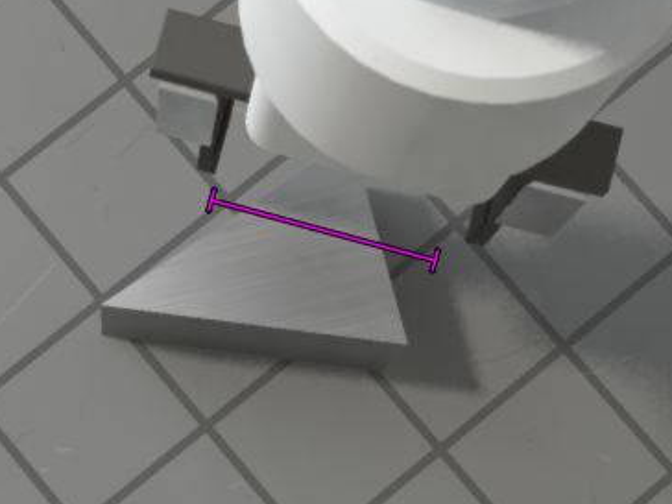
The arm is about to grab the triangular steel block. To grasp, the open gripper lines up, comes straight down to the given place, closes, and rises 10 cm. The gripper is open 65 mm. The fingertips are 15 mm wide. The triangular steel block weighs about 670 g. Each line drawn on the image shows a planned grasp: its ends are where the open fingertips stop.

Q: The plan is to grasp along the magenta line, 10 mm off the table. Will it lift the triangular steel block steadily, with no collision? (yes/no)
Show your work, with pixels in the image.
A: Open fingertips: [211, 200] and [435, 260]
Way in: clear.
The fingers overlap it by 30 mm from their tips.
They meet a corner or a slope.
That's too steep for friction to hold.
Answer: no
